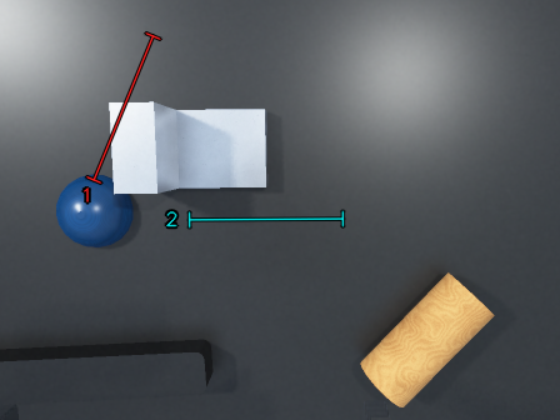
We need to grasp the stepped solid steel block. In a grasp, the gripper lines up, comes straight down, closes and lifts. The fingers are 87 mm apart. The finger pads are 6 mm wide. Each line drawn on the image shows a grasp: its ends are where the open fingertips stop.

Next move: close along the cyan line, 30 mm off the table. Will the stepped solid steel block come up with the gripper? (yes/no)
no
